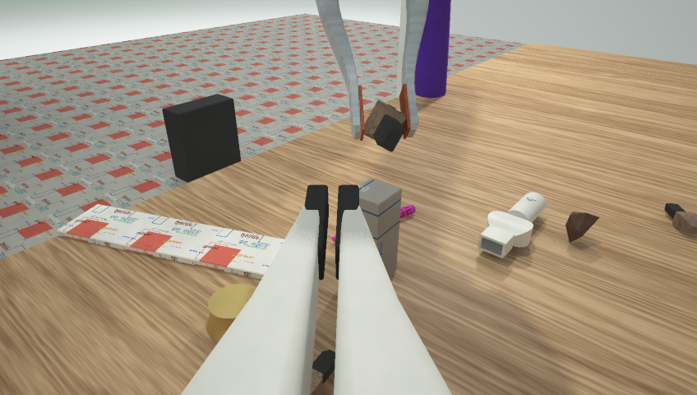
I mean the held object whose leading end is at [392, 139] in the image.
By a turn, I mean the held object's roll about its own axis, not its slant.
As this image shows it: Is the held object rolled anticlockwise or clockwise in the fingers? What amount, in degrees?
clockwise, 30 degrees
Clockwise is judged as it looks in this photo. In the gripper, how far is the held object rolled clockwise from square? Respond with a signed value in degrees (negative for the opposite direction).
30
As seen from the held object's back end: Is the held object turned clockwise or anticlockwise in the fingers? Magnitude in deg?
anticlockwise, 30 degrees
